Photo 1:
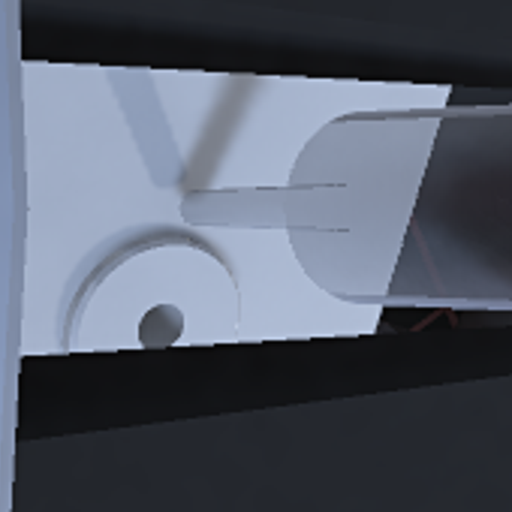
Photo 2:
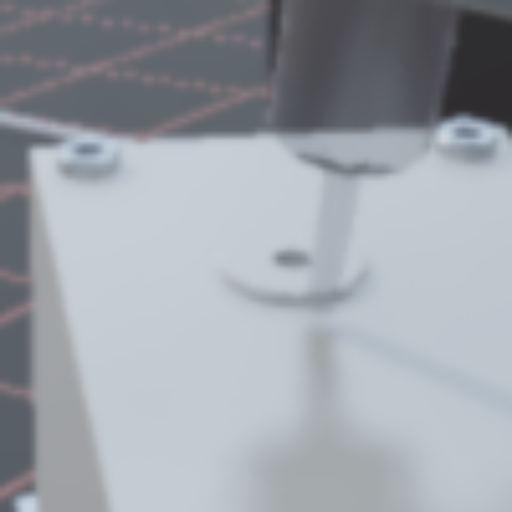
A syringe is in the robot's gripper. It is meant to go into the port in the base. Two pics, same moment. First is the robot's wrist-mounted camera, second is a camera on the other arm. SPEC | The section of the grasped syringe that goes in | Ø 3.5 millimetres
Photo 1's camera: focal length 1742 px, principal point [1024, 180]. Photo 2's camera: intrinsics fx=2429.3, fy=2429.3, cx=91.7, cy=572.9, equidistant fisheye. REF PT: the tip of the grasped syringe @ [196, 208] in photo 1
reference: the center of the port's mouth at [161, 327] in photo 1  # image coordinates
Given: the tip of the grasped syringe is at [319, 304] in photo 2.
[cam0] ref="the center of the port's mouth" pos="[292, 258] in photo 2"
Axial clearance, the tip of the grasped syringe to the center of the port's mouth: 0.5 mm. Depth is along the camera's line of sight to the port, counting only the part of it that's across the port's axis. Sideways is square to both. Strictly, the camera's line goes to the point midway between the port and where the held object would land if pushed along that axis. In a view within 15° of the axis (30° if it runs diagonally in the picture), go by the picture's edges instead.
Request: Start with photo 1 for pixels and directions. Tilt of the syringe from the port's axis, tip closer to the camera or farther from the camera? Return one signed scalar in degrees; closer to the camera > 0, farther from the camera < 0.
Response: -5.4
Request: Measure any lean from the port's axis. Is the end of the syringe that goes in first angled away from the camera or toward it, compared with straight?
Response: away
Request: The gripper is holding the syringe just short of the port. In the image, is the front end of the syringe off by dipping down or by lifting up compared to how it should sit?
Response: down
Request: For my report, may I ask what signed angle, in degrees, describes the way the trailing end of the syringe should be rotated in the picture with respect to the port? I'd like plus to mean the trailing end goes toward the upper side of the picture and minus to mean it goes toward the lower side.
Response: -12.4°
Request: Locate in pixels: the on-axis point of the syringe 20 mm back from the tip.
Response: [364, 207]
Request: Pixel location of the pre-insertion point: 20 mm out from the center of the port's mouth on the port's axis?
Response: [321, 400]
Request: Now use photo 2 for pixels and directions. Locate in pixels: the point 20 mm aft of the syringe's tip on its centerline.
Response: [350, 131]
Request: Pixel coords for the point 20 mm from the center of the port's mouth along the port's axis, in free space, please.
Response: [300, 64]
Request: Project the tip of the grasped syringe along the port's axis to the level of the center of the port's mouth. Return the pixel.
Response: [319, 309]
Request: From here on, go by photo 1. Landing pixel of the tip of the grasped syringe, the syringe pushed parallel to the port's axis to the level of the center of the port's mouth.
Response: [192, 206]
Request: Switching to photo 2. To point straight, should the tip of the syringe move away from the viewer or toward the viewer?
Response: toward
